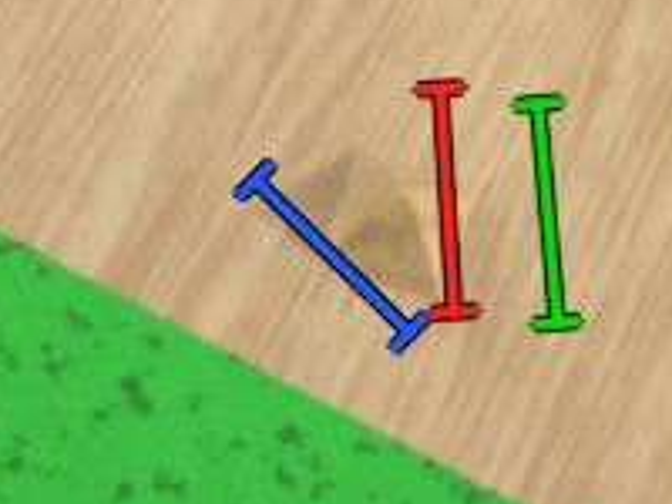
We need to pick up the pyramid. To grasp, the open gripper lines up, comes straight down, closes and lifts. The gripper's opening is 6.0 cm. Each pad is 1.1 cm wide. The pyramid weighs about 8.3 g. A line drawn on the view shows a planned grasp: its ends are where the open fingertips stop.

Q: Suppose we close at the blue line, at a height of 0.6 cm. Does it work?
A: No.
